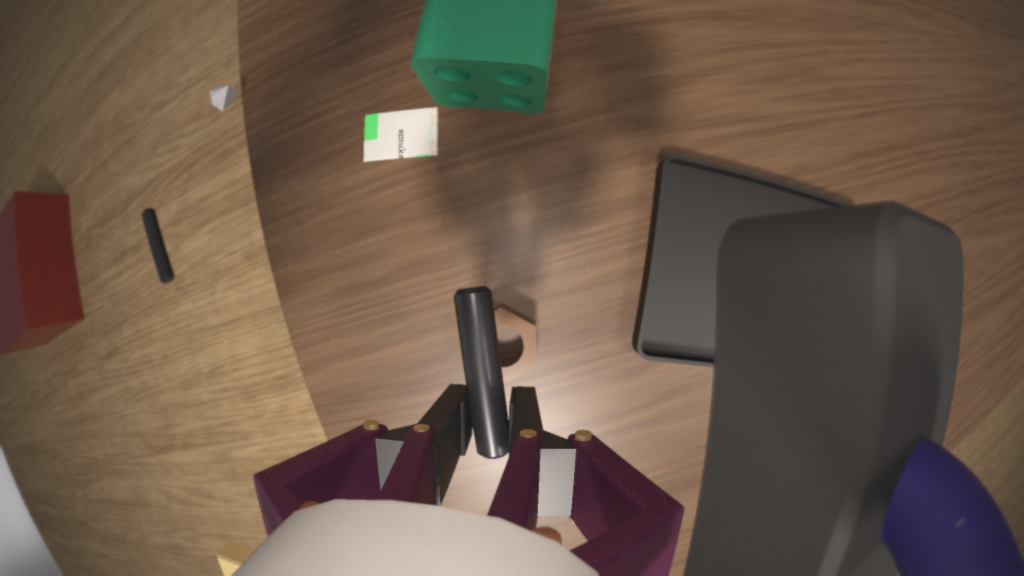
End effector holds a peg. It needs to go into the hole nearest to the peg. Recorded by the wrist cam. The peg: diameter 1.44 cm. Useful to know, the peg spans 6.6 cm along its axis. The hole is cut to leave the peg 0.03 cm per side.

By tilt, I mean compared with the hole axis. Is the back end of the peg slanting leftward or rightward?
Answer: It slants rightward.
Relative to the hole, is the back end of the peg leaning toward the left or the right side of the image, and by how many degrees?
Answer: Toward the right side, 14 degrees
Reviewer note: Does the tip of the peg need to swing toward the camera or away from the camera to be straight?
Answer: The tip needs to swing 4° toward the camera.
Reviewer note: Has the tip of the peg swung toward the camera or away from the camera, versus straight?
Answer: The tip has swung 4° away from the camera.
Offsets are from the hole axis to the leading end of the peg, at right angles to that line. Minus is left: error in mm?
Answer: -5.6 mm
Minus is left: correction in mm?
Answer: 5.6 mm
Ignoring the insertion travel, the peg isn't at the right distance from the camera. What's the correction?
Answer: Move it farther from the camera.
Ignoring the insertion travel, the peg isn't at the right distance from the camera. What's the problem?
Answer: It's too close to the camera.
